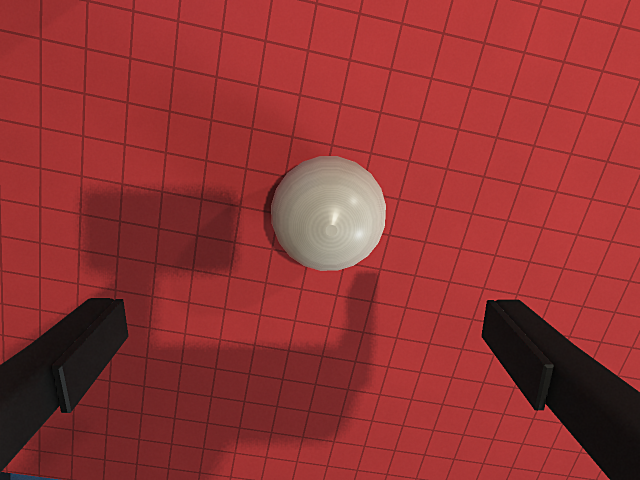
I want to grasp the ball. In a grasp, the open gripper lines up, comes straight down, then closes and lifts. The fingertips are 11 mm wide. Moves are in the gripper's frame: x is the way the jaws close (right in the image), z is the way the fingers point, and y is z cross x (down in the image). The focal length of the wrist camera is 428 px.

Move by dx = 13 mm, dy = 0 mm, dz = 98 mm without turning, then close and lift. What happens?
It's held firmly, and lifts cleanly.
